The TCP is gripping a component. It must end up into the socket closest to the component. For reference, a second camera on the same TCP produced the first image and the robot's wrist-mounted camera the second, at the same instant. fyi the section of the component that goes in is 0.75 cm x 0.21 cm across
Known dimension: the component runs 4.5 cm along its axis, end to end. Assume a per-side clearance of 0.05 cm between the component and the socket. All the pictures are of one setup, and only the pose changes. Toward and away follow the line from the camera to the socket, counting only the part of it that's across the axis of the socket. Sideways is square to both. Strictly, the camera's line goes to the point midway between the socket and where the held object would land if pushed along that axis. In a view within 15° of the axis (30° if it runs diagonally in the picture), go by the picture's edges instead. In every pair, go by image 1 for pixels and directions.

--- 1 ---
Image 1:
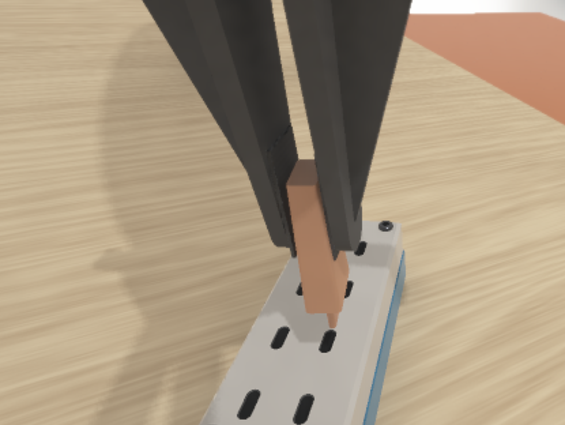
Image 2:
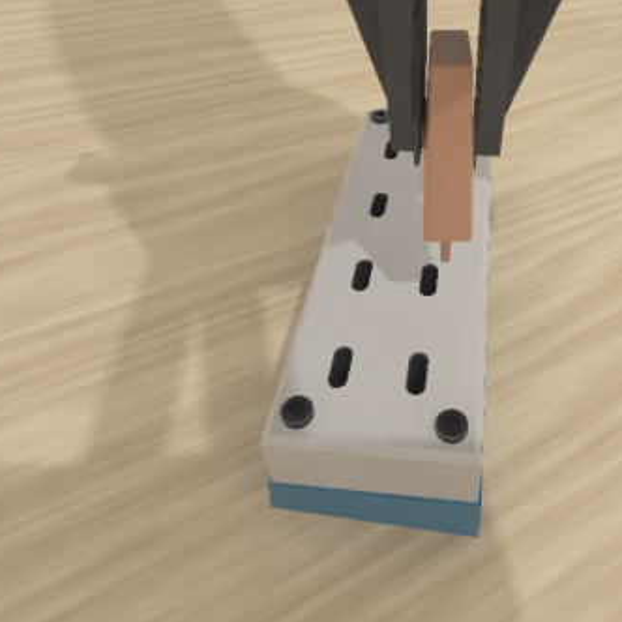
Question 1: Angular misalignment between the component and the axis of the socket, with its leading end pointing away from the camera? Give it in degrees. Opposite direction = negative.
0

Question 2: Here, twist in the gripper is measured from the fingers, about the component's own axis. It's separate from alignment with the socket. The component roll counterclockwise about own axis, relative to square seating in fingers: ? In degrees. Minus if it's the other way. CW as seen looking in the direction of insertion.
+6

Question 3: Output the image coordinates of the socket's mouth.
[327, 341]

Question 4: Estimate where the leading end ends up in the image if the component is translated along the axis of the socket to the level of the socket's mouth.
[338, 341]

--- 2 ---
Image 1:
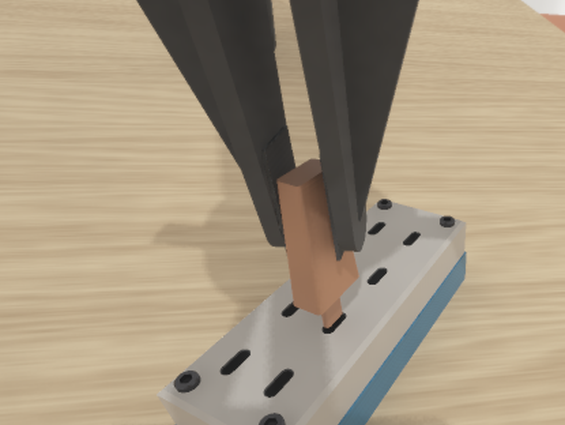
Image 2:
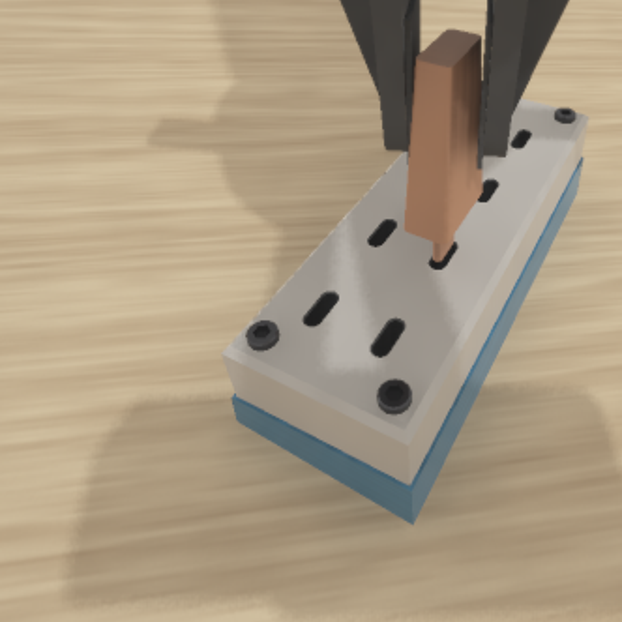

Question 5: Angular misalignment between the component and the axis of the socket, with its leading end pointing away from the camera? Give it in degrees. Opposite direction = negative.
0

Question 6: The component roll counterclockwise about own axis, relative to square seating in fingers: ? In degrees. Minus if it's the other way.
-21

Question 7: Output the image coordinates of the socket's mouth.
[334, 322]

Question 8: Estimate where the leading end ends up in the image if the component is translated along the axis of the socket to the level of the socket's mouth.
[333, 323]

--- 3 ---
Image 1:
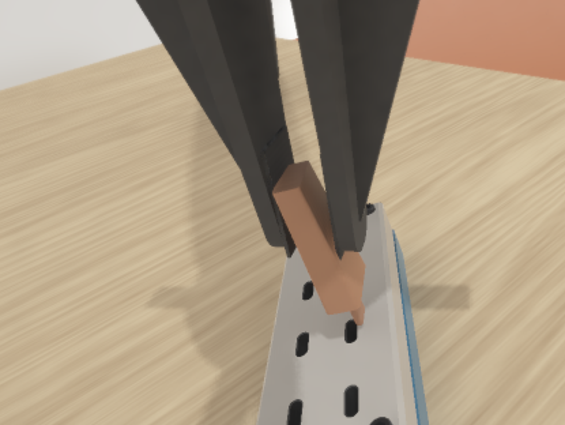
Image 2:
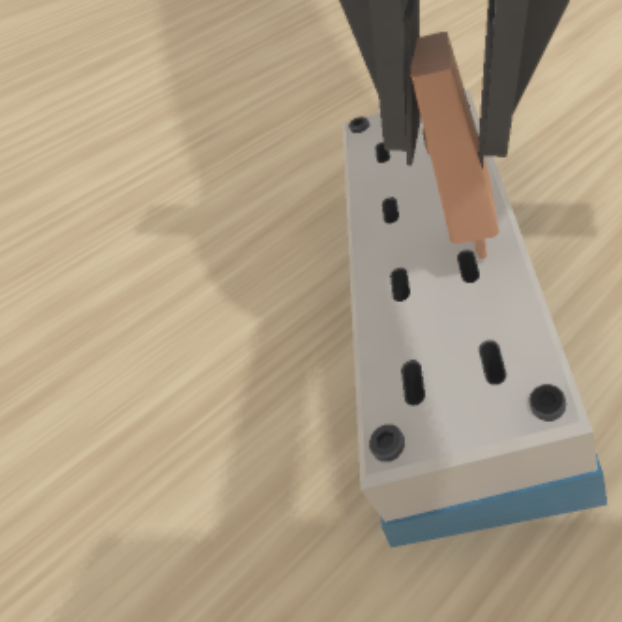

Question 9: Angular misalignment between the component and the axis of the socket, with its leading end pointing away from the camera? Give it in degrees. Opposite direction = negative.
0

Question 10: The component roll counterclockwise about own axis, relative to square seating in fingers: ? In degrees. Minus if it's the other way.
+7

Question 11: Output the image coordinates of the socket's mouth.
[351, 330]

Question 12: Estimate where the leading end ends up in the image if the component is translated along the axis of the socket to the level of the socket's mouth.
[363, 321]

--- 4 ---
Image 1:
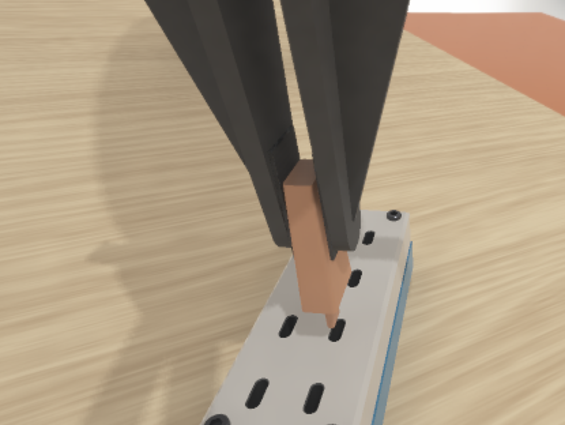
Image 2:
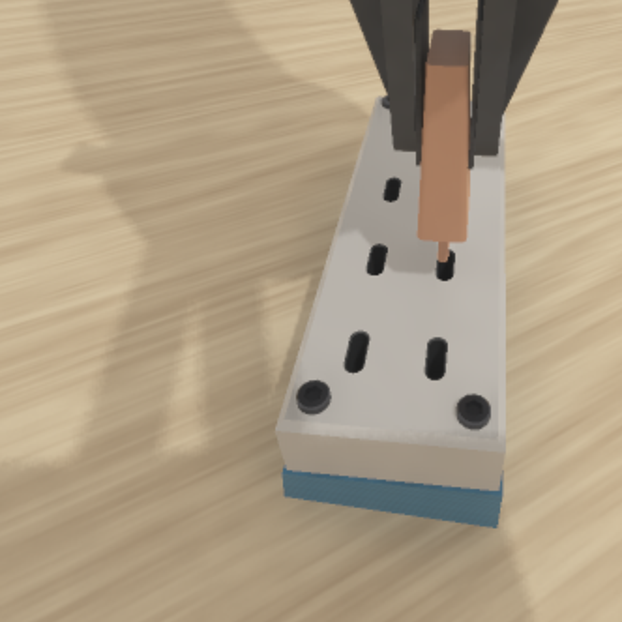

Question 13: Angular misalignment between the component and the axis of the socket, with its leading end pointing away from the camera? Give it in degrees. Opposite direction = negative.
0

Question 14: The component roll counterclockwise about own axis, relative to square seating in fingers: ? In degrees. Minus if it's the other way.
0

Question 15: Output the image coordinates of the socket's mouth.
[337, 329]

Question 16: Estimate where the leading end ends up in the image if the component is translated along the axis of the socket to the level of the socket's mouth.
[335, 329]

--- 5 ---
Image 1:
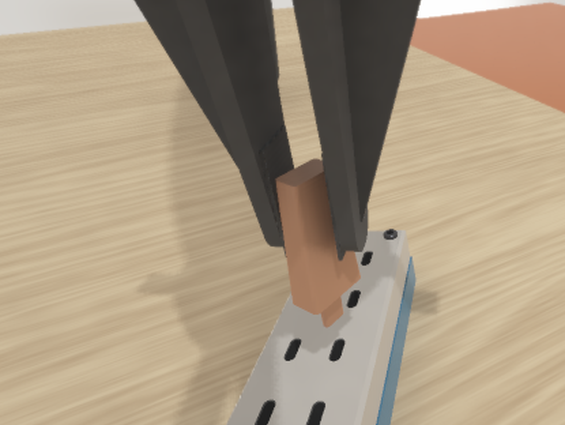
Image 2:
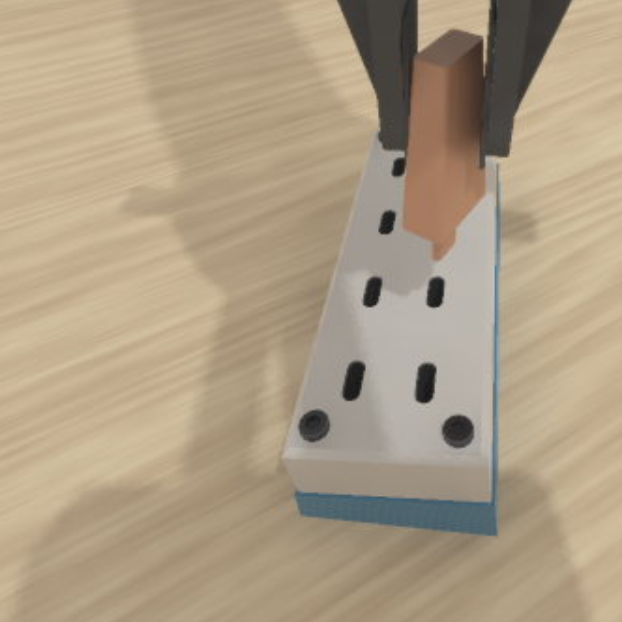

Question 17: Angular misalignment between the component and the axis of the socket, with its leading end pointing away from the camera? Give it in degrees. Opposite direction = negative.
+3

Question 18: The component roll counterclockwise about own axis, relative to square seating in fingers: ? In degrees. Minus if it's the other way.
-27

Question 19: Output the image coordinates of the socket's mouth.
[337, 349]

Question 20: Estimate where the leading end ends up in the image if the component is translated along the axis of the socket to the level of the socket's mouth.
[345, 355]
